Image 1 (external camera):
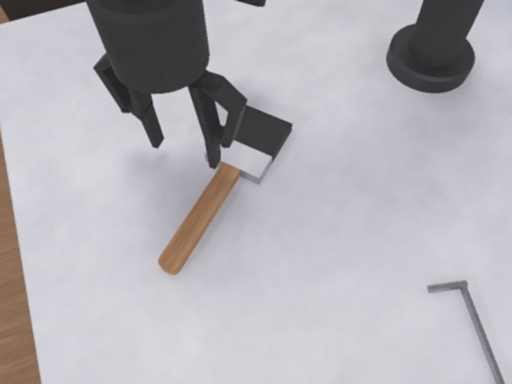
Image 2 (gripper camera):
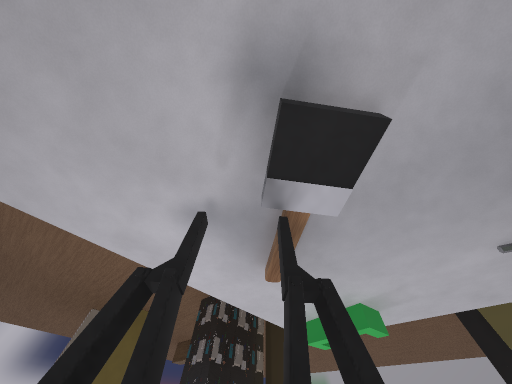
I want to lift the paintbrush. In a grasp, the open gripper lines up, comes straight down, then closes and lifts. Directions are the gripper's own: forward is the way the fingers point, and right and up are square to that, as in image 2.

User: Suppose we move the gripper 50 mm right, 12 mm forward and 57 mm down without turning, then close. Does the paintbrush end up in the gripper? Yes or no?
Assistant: Yes

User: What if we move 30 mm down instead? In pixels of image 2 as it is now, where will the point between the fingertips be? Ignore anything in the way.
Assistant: (242, 245)

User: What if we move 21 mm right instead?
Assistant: (270, 222)
